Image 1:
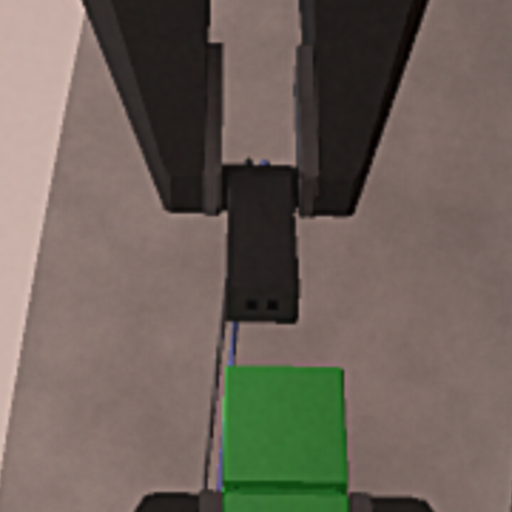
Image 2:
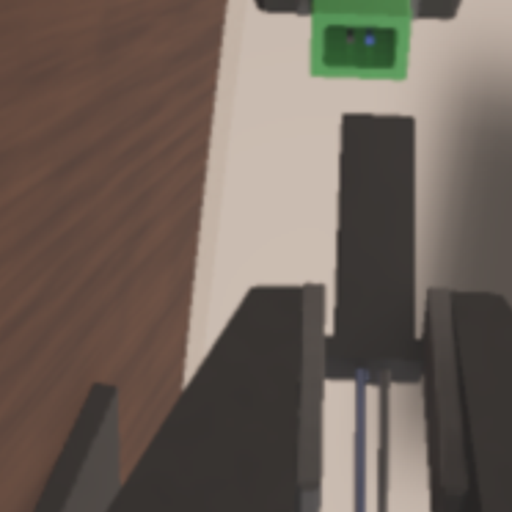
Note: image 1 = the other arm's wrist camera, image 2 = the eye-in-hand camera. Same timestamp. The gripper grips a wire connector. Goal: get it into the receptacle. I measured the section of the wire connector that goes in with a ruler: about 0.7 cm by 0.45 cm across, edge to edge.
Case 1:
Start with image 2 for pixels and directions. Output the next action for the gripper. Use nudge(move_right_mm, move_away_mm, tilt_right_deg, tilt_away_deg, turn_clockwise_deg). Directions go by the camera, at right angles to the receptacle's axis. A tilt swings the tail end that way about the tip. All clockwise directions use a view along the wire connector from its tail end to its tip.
nudge(-1.4, -2.3, 2, -20, 0)

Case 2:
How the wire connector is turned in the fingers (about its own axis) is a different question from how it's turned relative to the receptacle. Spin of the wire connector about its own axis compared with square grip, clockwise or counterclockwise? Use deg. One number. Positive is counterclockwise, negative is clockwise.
0

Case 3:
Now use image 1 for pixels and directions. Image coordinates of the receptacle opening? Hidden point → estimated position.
[282, 390]

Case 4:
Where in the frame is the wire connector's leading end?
[261, 304]

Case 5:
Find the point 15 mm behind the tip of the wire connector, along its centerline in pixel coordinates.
[260, 229]

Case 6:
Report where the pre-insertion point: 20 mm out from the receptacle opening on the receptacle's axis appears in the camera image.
[278, 219]

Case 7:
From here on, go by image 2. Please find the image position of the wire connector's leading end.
[377, 125]

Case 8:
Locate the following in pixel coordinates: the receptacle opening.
[360, 47]

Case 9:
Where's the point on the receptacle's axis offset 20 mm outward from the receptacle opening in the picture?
[362, 160]

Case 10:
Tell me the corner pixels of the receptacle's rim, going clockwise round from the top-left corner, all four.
[323, 24], [398, 27], [395, 69], [322, 66]

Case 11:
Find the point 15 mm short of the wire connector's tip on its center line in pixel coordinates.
[375, 262]

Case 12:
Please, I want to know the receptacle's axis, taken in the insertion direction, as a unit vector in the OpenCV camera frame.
[0.01, -0.70, 0.72]

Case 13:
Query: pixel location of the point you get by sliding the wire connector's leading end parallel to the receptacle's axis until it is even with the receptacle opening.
[374, 66]

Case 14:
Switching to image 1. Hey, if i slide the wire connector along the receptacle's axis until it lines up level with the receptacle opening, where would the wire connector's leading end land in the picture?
[262, 403]

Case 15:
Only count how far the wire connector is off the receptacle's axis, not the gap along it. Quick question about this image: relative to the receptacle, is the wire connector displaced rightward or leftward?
It's displaced leftward.
